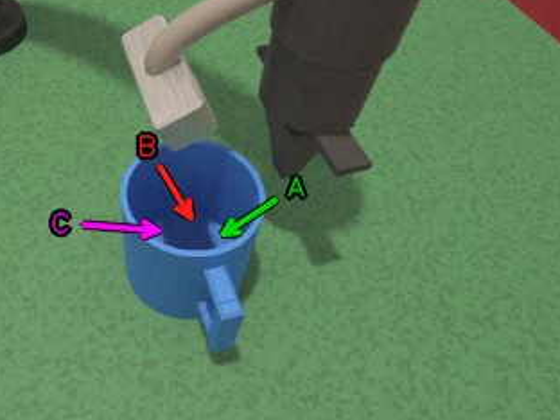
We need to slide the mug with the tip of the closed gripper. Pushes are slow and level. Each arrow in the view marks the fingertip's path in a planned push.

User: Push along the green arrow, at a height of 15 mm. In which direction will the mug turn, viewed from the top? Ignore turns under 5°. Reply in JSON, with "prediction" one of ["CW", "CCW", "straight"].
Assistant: {"prediction": "straight"}

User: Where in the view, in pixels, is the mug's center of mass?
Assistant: (190, 243)

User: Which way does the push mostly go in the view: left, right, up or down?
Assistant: left
